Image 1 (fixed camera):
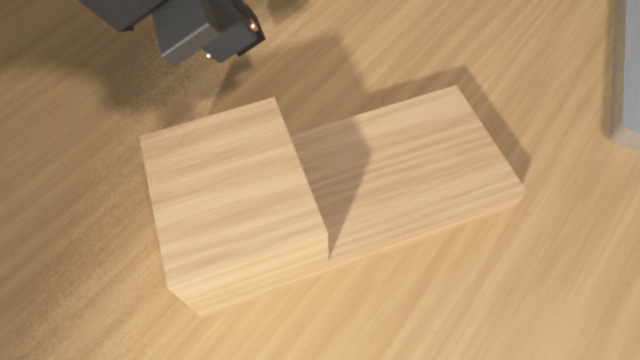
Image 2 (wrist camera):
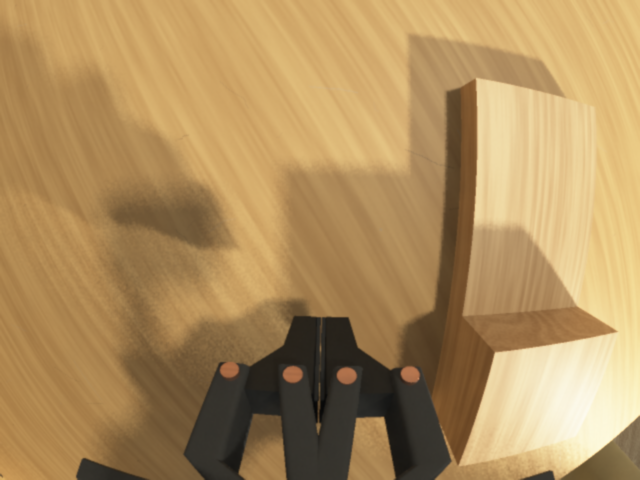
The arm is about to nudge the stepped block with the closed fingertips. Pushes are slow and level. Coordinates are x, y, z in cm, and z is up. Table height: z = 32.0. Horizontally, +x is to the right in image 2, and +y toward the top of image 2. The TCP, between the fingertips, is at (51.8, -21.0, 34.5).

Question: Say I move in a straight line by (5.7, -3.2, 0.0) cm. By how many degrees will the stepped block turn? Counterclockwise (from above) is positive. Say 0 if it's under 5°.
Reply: 26
